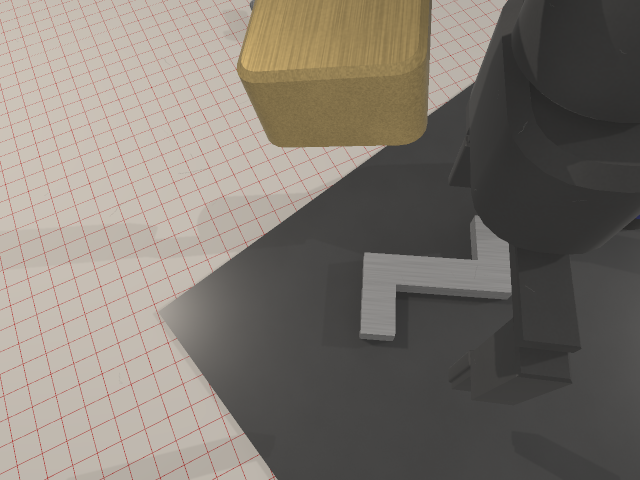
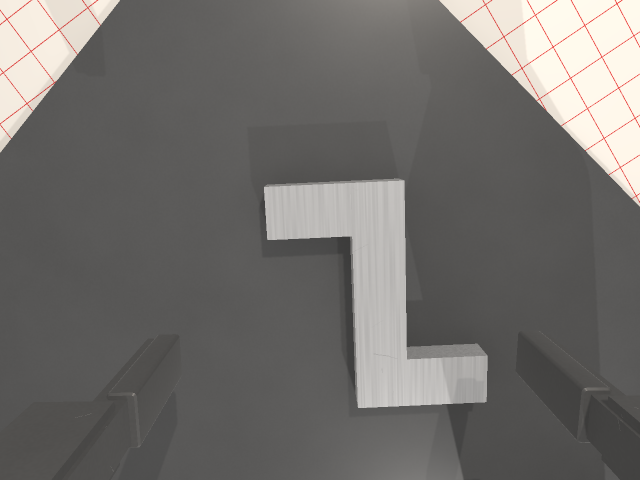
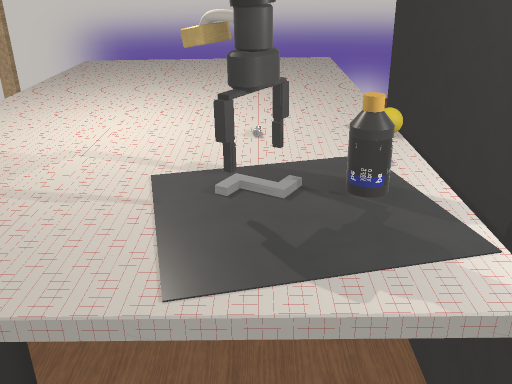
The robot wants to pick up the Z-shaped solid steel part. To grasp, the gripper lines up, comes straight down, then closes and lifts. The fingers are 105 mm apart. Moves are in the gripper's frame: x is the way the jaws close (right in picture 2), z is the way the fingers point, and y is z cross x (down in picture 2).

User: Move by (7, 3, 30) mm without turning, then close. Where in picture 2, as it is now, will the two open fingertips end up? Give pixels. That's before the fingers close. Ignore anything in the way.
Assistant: (222, 329) and (502, 326)

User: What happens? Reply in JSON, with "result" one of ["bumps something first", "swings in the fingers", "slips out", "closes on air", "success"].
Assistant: {"result": "closes on air"}

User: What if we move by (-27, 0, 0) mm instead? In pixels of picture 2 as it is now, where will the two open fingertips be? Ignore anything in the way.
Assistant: (94, 356) and (430, 352)

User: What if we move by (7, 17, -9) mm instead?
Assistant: (199, 421) and (547, 417)

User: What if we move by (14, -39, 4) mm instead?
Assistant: (222, 229) and (563, 226)

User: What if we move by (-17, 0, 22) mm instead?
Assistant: (151, 329) and (444, 326)

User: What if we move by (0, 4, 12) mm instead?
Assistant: (191, 352) and (501, 349)

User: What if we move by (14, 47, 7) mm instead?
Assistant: (234, 475) and (538, 472)

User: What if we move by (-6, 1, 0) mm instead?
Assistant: (161, 357) and (496, 354)
